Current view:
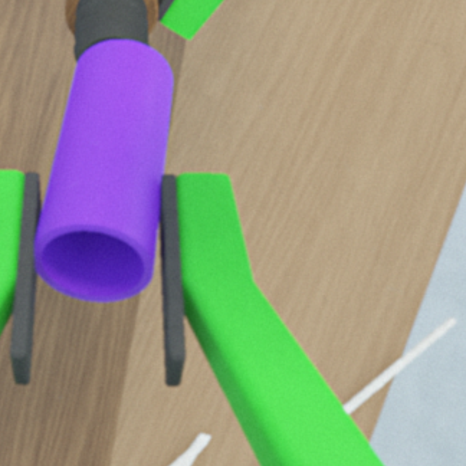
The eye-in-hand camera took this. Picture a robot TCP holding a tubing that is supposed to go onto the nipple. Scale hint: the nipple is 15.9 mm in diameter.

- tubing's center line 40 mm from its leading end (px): (97,236)
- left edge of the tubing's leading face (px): (75,74)
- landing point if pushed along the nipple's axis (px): (123,60)
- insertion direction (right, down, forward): [0.00, -0.56, 0.83]

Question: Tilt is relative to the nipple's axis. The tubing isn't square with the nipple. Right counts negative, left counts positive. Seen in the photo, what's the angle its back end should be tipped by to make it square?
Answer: -6.9°

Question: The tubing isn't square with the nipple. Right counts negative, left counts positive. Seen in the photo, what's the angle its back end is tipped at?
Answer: 6.9°
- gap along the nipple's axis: 6 mm
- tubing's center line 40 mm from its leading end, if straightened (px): (127,218)
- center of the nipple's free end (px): (111,63)
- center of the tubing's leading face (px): (123,77)
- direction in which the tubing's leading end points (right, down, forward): [0.12, -0.65, 0.75]

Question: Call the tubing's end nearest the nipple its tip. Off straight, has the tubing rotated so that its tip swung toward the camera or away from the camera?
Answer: Toward the camera

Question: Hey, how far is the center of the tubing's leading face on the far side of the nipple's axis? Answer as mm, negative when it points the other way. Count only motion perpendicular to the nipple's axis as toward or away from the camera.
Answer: -1
